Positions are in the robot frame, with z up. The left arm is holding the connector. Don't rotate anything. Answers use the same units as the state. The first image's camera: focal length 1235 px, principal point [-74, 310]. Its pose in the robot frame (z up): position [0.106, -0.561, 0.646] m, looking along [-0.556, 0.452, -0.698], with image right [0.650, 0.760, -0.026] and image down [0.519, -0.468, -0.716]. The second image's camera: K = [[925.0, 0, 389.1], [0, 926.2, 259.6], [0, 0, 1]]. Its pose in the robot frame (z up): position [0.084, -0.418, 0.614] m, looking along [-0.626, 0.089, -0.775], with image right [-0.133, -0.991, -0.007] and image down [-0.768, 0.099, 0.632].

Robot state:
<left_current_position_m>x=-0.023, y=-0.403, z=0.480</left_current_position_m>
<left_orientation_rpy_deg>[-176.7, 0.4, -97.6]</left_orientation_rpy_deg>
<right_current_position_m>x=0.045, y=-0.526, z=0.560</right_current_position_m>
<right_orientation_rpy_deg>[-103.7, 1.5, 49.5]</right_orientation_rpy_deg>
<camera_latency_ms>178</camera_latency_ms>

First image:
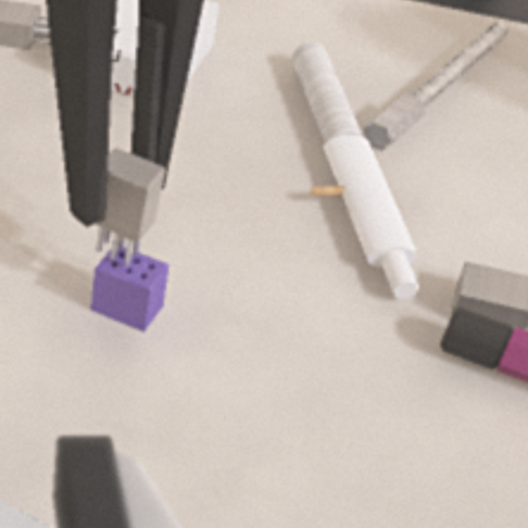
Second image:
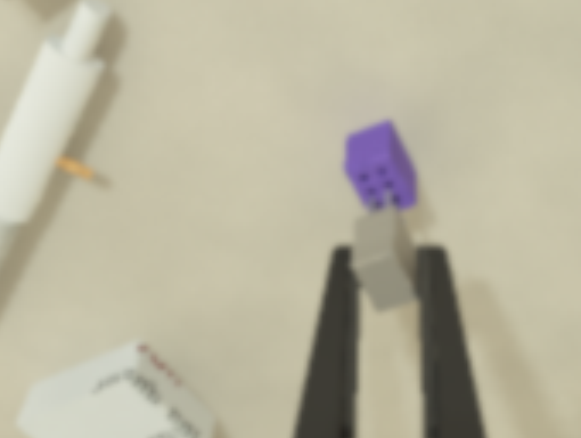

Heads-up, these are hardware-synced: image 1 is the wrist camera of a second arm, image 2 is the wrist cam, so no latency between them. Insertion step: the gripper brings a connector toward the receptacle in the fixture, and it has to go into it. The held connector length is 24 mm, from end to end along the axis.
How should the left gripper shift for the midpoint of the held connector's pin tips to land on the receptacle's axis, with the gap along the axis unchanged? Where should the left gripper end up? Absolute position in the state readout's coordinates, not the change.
x=-0.019, y=-0.402, z=0.480
